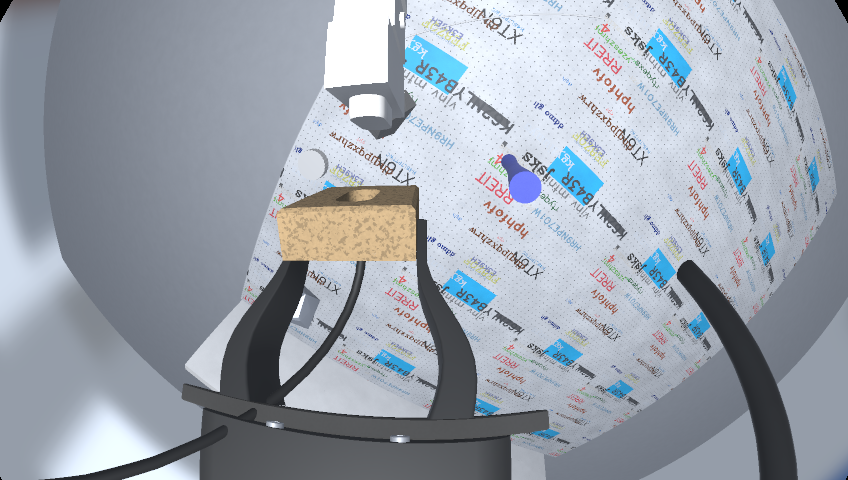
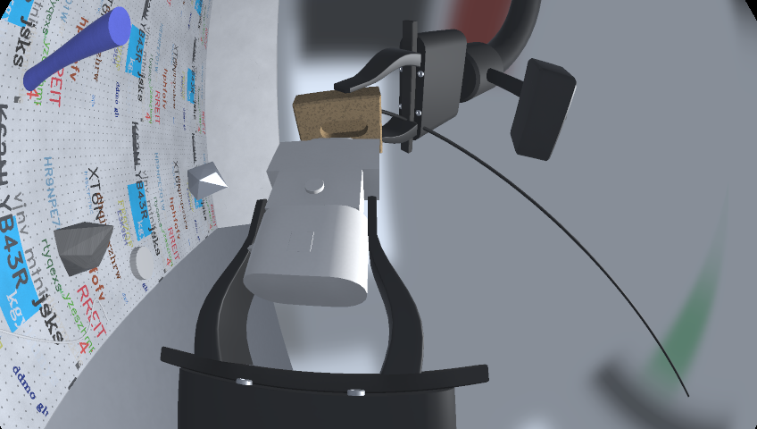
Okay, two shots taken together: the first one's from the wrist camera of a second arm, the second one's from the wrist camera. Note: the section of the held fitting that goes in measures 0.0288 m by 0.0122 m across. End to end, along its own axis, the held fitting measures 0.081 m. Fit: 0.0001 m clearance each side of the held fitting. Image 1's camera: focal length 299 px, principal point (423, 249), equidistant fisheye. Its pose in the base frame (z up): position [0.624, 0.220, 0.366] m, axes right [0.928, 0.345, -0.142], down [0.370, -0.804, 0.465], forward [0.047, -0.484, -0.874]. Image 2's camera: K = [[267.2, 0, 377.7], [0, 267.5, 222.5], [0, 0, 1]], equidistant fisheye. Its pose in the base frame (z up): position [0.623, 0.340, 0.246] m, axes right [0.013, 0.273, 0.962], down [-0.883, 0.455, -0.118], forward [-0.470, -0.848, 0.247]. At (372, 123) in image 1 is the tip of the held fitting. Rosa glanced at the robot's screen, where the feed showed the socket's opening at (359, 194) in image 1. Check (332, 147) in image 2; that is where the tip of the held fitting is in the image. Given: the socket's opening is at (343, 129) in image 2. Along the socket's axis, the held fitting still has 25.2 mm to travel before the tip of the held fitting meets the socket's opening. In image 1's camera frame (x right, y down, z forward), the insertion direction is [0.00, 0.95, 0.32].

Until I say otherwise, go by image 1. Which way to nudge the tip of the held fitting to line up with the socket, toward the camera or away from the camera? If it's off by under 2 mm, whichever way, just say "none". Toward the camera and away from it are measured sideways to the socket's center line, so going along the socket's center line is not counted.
toward
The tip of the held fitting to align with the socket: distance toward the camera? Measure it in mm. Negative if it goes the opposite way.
+4.6
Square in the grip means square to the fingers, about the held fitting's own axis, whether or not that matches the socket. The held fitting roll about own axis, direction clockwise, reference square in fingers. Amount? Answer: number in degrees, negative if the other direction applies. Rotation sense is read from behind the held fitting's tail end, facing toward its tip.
0.0
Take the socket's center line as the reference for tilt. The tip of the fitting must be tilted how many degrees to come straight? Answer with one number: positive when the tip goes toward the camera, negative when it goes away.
-5.7°
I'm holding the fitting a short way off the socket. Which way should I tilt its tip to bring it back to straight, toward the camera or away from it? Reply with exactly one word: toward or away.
away
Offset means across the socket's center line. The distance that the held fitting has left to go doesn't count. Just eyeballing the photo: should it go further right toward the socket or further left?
It should go further left.
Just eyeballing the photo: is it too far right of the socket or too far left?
It's too far right.
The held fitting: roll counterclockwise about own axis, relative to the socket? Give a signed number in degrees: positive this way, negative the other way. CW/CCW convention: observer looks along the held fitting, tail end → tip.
-1.9
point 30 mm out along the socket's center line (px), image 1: (357, 109)
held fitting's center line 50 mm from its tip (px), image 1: (374, 7)
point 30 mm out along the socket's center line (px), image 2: (343, 157)
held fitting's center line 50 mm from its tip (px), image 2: (315, 220)
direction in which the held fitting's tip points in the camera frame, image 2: [0.01, -0.77, 0.64]
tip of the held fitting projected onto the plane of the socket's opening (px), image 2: (334, 124)
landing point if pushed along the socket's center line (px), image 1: (373, 192)
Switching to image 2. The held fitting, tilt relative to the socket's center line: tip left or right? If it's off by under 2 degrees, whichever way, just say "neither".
right
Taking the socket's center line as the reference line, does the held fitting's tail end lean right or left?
left
